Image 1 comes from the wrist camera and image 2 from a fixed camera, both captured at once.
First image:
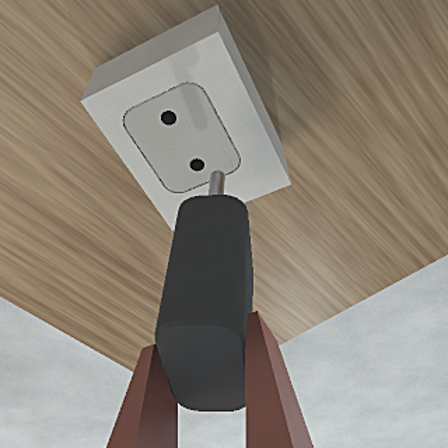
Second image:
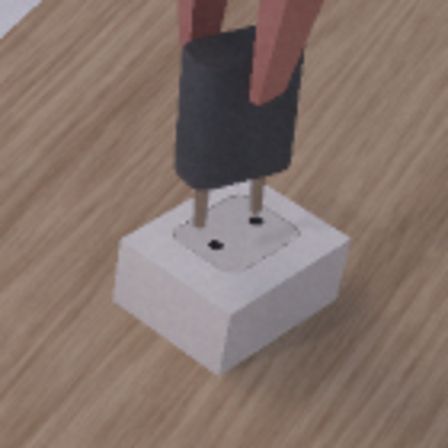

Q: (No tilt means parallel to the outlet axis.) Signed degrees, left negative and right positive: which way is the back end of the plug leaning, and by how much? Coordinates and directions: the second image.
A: -4°
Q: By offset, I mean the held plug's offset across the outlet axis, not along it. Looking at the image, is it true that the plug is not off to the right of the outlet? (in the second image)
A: Yes
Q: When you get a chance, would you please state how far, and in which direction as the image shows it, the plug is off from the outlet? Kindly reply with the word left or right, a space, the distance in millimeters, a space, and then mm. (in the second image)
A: left 3.5 mm
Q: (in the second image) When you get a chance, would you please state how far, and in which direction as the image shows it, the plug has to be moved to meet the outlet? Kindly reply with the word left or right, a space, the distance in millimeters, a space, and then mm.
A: right 3.5 mm
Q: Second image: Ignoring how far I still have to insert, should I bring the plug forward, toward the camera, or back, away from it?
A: I should bring it back.
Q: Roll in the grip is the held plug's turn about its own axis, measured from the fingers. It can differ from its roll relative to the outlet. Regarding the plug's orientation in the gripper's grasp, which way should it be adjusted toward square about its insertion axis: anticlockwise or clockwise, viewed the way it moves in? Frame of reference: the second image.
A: Anticlockwise
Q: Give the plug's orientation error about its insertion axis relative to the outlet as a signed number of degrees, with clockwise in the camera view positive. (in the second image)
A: 20°
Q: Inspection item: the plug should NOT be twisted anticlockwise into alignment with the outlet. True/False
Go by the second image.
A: False
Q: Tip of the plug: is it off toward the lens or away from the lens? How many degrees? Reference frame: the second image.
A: Toward the lens, 3°
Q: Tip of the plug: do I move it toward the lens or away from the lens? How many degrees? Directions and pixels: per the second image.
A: Away from the lens, 3°
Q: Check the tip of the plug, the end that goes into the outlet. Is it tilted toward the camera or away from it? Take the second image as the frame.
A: Toward the camera
